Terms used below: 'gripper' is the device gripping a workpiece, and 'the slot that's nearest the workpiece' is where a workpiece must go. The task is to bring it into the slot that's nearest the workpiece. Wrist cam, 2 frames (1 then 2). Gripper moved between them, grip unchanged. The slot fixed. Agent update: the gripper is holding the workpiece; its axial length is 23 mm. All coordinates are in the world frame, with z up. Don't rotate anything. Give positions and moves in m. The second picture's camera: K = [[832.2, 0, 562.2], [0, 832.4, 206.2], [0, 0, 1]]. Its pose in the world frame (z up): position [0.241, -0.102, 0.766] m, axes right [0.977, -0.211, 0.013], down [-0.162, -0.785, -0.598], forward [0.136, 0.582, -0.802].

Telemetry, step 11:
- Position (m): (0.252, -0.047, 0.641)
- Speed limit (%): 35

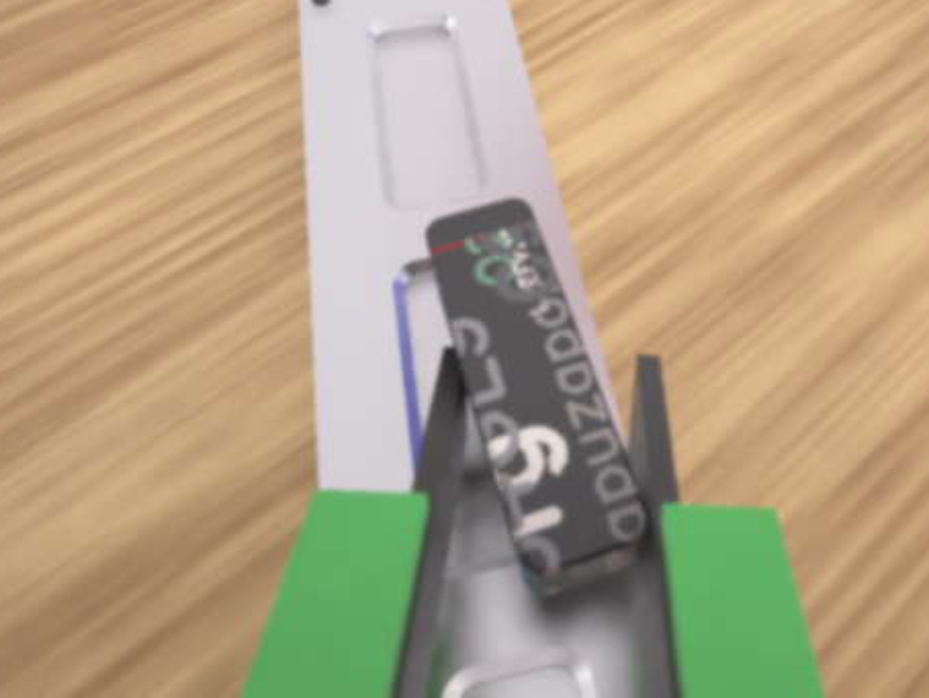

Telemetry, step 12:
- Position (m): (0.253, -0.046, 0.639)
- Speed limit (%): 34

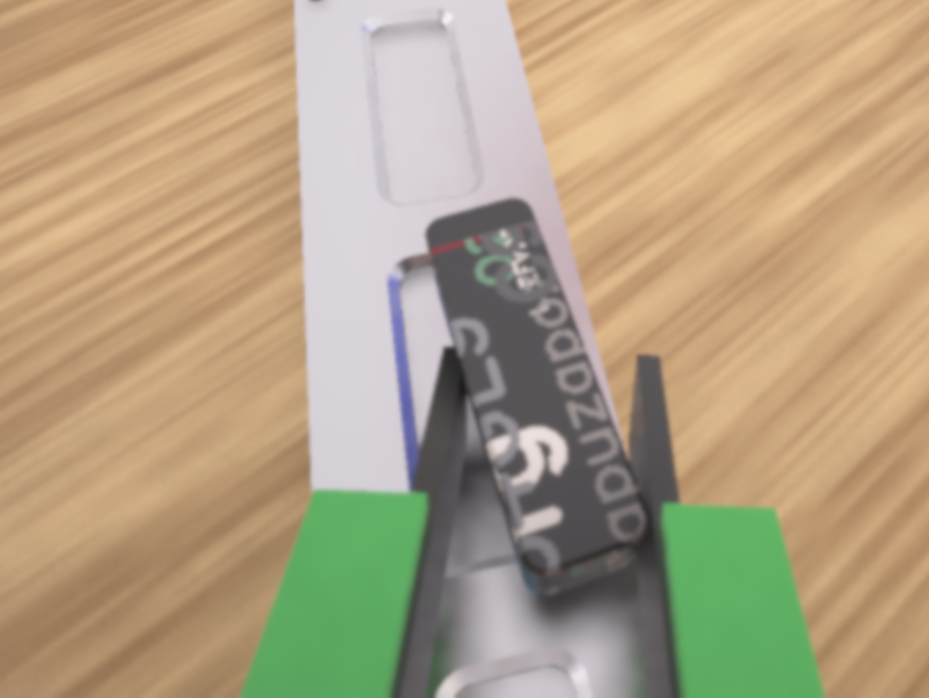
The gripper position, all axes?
(0.253, -0.046, 0.639)
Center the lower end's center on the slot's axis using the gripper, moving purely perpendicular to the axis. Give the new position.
(0.243, -0.038, 0.639)
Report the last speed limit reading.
34%
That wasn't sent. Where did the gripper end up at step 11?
(0.252, -0.047, 0.641)
